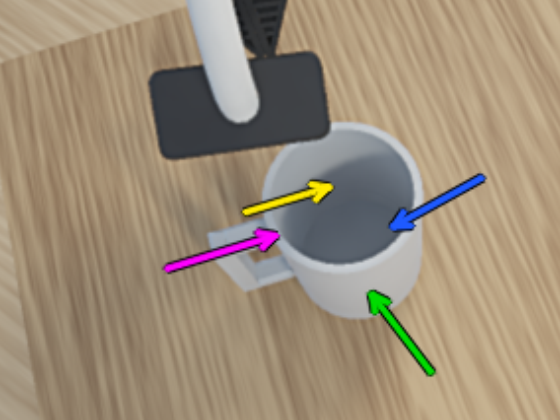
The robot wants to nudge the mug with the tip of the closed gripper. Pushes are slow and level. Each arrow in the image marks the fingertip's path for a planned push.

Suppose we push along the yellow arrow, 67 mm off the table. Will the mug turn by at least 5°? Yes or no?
Yes
